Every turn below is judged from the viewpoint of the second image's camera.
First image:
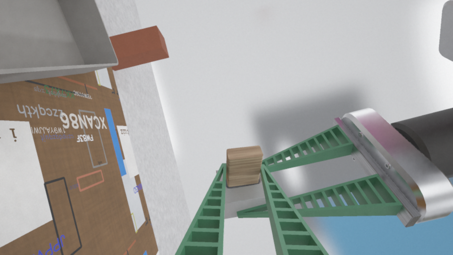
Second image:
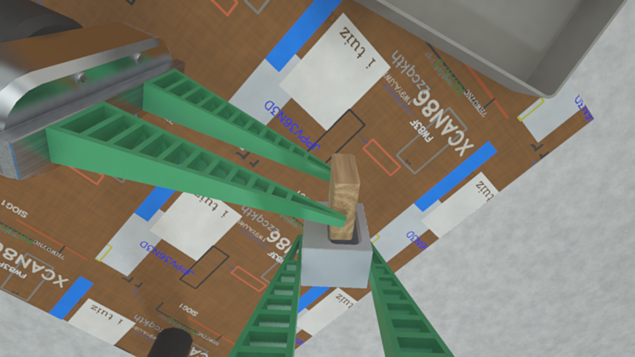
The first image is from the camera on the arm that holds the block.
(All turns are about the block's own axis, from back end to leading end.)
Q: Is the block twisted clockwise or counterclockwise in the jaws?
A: Counterclockwise
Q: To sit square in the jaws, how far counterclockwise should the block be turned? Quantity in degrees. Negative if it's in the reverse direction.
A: -11
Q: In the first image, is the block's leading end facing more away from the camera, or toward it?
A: Away
